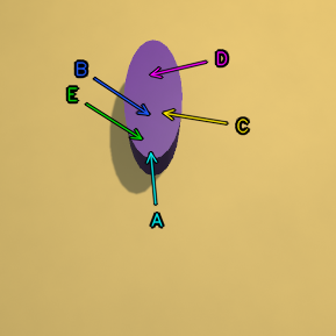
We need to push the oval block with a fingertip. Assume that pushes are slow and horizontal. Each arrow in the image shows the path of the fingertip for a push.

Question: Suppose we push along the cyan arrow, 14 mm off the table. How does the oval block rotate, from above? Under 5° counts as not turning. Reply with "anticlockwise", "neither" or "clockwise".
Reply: neither
